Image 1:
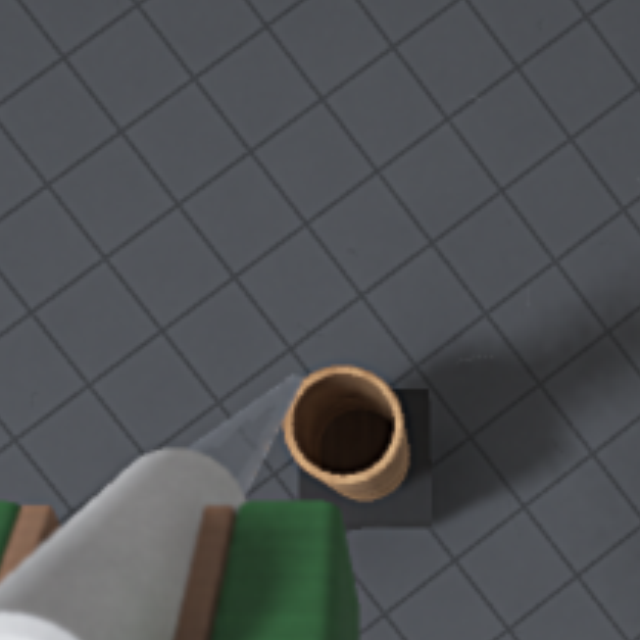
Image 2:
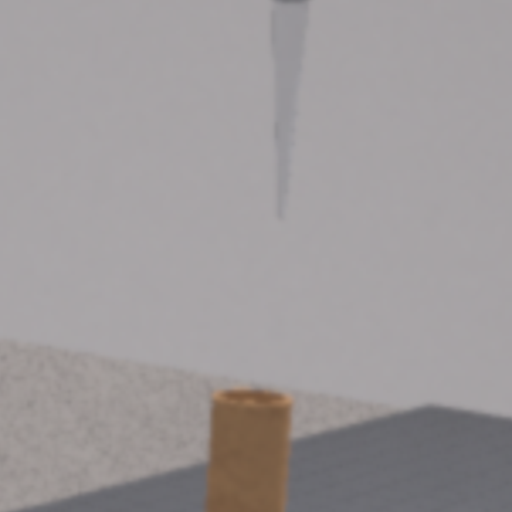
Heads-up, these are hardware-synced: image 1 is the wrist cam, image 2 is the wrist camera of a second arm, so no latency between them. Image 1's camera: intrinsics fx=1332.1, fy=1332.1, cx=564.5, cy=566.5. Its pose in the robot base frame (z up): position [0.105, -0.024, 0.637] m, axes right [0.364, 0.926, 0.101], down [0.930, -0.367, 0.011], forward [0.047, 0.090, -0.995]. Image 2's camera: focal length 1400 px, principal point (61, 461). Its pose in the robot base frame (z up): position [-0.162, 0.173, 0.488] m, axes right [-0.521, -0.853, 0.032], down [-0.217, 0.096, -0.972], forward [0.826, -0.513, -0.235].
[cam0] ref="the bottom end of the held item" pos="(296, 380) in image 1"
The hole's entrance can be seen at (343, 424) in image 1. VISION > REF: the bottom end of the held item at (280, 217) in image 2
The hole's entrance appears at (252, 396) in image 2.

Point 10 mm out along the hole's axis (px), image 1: (339, 417)
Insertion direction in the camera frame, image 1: [-0.10, -0.01, 0.99]
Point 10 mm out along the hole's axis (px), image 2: (255, 352)
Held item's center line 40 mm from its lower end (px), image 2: (288, 44)
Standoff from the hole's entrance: 40.2 mm
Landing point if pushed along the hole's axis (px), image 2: (268, 397)
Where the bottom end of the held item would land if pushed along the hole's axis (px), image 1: (322, 414)
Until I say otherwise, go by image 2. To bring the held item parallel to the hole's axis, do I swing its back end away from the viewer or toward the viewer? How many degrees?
Toward, 20.6 degrees
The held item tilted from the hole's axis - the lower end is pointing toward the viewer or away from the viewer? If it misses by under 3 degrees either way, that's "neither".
Toward
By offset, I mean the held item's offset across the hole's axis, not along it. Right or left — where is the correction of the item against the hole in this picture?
Left
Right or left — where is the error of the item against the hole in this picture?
Right
